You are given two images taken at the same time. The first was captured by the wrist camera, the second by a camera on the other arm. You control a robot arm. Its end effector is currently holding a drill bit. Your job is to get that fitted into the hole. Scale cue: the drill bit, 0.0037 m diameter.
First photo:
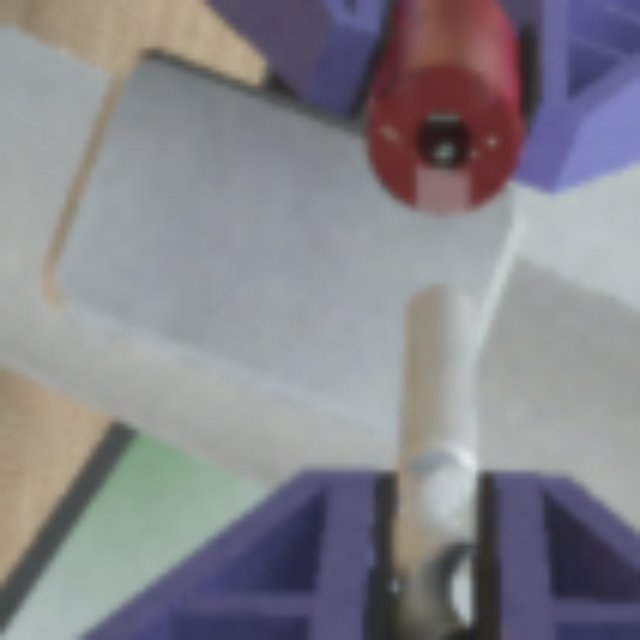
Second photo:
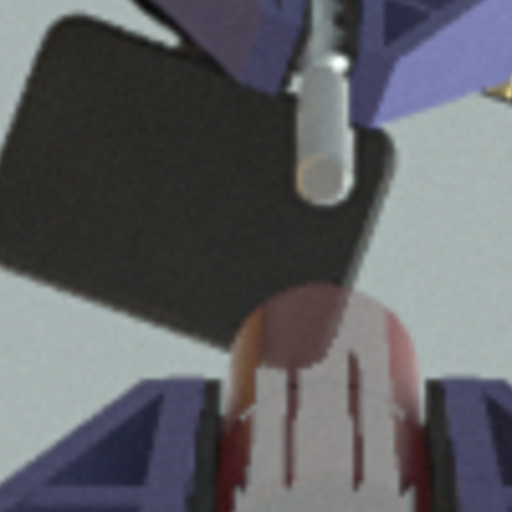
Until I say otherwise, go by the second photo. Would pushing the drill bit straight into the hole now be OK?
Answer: Yes. It's lined up and straight, so slide it straight in.
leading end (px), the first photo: (439, 314)
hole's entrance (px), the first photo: (443, 141)
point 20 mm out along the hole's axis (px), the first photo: (441, 228)
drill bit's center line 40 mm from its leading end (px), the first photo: (432, 613)
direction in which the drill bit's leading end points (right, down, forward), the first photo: [0.01, -0.37, 0.93]
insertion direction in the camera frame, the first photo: [0.01, -0.37, 0.93]
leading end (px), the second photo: (323, 180)
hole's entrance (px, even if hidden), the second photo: (323, 372)
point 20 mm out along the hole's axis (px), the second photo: (323, 256)
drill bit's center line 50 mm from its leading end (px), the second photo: (323, 13)
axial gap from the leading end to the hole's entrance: 36.3 mm
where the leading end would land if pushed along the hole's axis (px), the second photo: (323, 372)
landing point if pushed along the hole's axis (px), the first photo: (443, 141)
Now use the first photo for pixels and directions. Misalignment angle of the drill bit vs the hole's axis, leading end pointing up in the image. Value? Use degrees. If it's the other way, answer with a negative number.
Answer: 0
